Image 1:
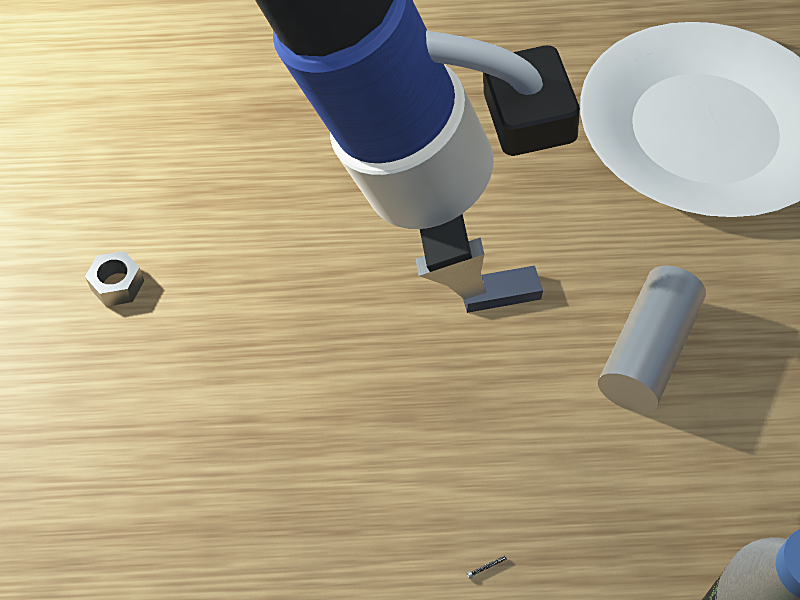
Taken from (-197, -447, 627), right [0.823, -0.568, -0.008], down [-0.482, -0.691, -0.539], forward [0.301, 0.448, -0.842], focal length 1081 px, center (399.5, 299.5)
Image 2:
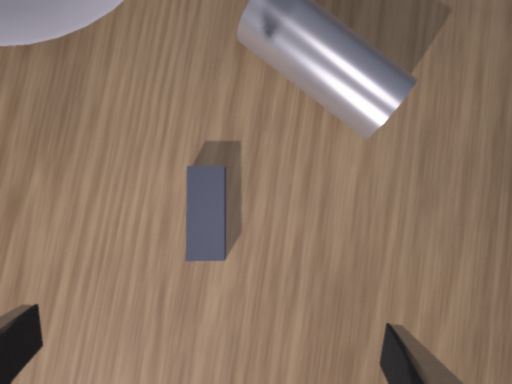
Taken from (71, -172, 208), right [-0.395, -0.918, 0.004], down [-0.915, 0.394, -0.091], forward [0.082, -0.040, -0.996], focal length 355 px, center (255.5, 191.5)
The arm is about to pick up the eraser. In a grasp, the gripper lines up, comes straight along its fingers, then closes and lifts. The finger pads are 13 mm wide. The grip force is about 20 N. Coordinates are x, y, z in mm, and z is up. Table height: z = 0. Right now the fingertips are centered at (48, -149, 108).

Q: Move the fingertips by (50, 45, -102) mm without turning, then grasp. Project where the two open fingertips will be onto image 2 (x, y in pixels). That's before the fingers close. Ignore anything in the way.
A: (43, 223) and (207, 232)

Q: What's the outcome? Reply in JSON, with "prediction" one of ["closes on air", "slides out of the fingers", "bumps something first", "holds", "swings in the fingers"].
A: {"prediction": "bumps something first"}
